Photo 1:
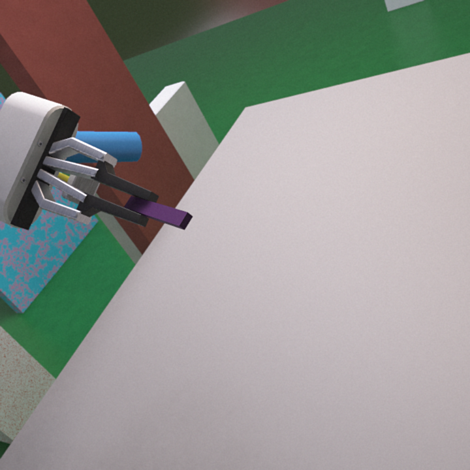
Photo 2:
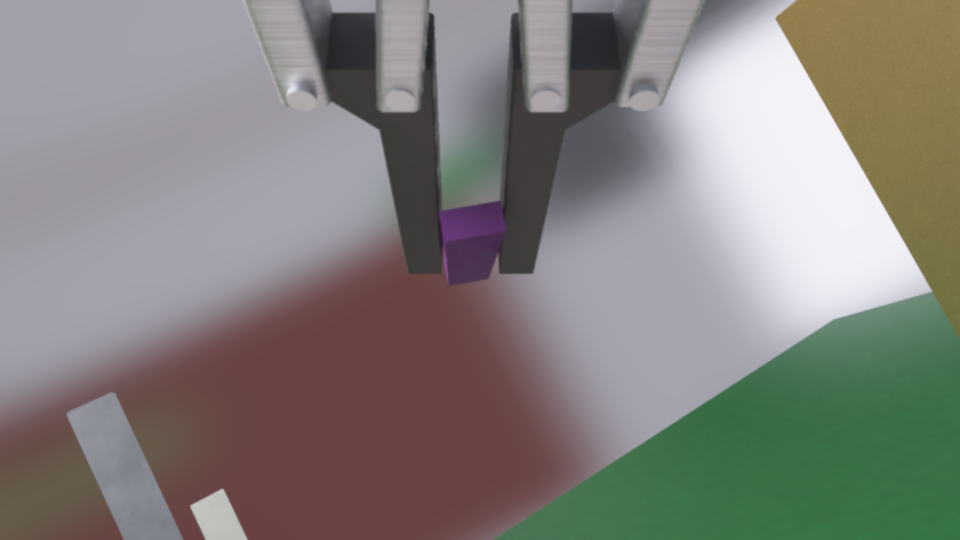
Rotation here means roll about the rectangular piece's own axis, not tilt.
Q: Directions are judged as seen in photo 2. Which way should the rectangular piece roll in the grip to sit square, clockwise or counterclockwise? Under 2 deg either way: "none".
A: clockwise
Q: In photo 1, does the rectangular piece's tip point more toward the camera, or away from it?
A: toward
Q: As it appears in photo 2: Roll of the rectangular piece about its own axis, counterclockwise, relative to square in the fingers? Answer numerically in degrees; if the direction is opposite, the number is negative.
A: 10
